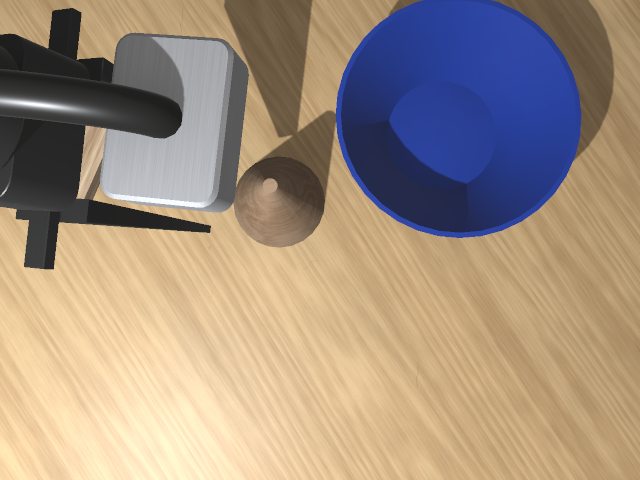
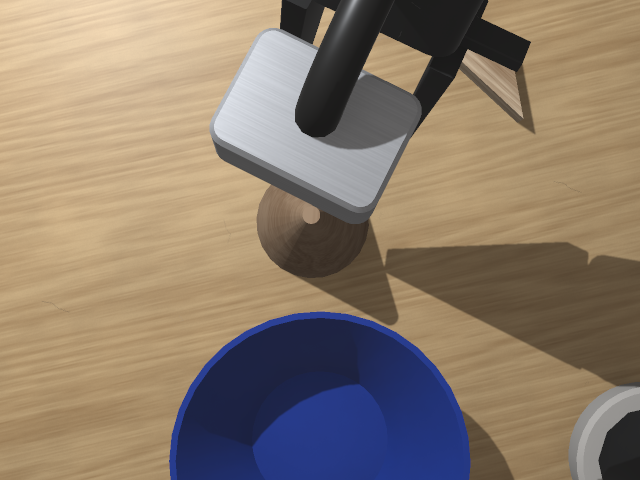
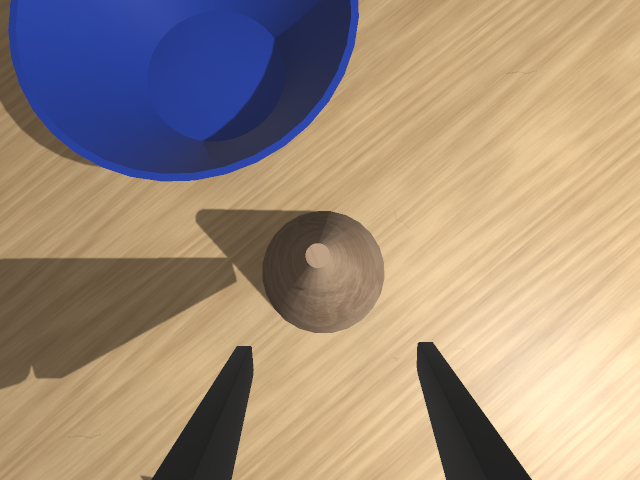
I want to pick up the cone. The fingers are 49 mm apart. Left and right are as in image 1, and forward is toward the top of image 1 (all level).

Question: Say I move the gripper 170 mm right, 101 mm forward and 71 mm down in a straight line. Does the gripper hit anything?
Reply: Yes.
